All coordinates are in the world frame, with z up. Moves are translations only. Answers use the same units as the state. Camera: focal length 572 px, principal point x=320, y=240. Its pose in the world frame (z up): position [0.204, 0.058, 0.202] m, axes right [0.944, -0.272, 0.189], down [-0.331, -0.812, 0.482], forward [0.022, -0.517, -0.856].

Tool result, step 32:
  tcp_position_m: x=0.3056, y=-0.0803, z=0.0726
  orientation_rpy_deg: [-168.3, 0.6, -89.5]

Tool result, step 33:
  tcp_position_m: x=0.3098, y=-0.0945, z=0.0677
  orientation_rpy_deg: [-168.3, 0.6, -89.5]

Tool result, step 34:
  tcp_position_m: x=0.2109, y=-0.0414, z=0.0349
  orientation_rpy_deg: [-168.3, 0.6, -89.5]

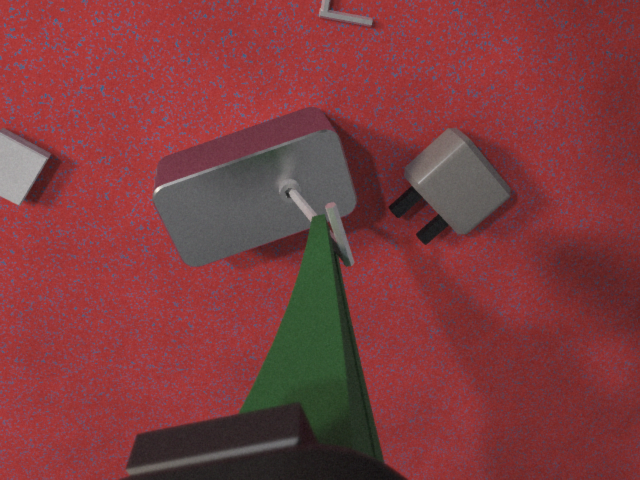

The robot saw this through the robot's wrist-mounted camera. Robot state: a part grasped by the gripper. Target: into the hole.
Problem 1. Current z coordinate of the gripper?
0.0349 m
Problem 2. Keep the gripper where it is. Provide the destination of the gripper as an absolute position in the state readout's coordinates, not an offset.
x=0.2109, y=-0.0414, z=0.0349
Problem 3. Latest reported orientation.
[-168.3, 0.6, -89.5]
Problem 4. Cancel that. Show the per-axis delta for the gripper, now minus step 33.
x=-0.0989, y=0.0531, z=-0.0328
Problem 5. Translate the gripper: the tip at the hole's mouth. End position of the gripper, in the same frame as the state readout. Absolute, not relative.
x=0.2101, y=-0.0415, z=0.0345
